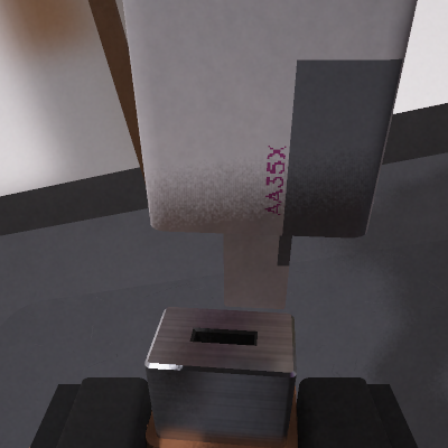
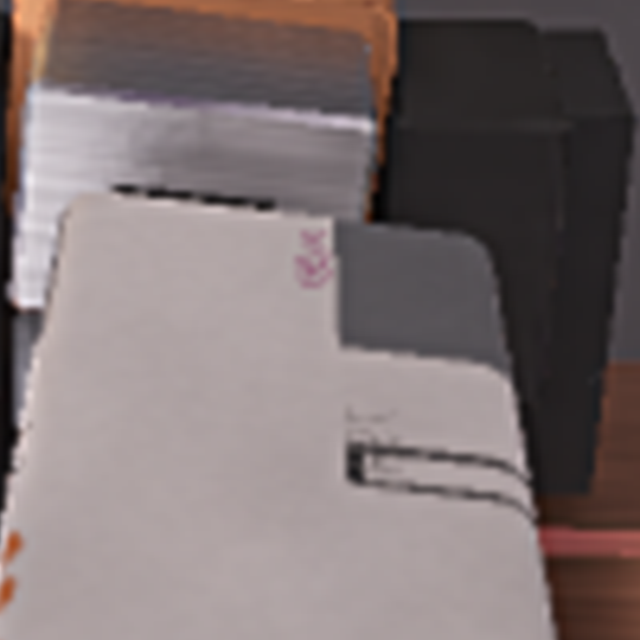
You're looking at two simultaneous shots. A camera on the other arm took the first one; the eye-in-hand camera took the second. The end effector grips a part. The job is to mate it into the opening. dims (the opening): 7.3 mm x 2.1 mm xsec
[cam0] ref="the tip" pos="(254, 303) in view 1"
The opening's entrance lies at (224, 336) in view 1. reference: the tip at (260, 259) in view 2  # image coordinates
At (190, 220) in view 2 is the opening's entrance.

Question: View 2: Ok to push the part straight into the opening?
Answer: No. Shift the part 3.4 mm left. Then push it straight in.
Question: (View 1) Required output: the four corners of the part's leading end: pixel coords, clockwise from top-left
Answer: (225, 298), (284, 301), (284, 309), (224, 306)
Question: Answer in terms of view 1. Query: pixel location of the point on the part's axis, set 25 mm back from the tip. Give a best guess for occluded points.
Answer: (266, 31)
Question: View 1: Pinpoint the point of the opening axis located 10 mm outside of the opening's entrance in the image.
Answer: (224, 262)
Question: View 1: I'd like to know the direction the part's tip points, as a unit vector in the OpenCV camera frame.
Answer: [0.01, 0.78, 0.63]
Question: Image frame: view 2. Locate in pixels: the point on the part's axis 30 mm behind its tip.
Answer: (254, 592)
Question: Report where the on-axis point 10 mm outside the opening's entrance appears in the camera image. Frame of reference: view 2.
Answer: (184, 308)
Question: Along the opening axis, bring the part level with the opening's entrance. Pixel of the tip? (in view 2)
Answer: (260, 220)
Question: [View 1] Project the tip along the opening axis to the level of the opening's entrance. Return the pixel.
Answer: (253, 335)
